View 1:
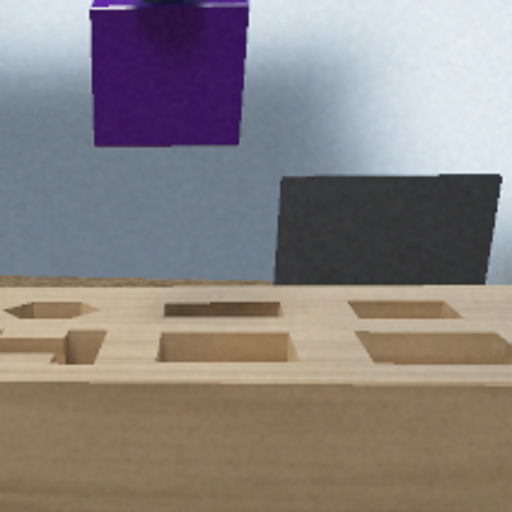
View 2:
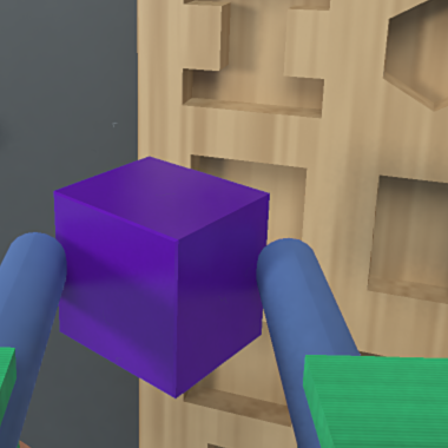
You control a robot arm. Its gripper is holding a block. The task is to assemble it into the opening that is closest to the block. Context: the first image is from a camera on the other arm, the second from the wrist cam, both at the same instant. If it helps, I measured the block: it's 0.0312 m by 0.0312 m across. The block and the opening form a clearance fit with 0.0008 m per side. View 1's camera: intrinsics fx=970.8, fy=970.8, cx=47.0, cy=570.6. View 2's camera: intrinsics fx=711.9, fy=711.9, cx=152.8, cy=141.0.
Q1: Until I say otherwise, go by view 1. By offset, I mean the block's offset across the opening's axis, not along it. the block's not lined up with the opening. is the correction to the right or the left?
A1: to the right
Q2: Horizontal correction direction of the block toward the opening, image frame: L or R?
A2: R
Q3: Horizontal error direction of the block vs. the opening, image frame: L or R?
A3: L
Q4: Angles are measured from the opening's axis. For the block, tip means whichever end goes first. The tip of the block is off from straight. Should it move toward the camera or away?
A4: toward
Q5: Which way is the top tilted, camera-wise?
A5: Toward the camera.
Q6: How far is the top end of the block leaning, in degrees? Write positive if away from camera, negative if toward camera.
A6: -21.7°
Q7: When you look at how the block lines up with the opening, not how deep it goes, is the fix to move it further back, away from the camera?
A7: No
